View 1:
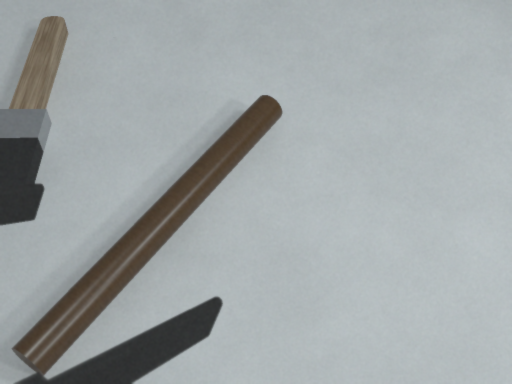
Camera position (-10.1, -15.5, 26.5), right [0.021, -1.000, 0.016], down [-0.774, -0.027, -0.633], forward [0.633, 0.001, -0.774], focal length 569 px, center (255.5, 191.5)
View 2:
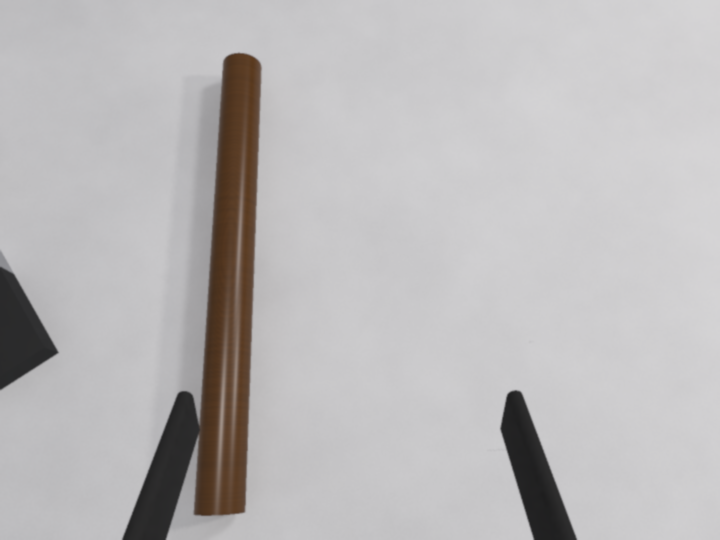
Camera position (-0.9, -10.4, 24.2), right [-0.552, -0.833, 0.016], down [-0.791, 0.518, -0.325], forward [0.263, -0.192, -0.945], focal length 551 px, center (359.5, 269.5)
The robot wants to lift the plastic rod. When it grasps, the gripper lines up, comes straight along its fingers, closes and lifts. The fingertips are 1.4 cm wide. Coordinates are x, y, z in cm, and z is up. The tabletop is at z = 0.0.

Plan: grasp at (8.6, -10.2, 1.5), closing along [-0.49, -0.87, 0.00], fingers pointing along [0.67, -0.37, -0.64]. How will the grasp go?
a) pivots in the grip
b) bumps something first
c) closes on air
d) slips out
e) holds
e
